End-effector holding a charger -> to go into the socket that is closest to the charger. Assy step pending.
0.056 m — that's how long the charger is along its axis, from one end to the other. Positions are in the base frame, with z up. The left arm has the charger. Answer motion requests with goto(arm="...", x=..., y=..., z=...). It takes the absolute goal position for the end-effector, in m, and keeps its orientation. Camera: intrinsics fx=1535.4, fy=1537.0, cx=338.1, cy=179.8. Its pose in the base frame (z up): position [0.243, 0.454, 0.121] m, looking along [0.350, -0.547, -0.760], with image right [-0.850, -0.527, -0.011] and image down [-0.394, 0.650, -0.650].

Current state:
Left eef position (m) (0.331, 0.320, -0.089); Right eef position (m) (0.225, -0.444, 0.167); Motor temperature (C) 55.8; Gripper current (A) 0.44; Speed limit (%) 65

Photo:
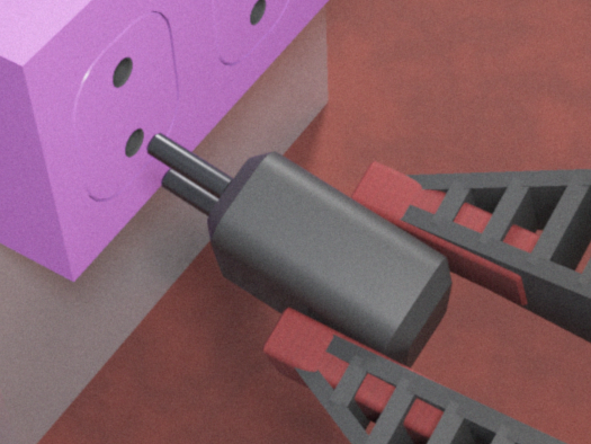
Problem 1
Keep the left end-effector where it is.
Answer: goto(arm="left", x=0.331, y=0.320, z=-0.089)

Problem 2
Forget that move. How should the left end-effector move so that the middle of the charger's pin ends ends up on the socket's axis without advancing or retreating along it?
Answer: goto(arm="left", x=0.331, y=0.311, z=-0.092)
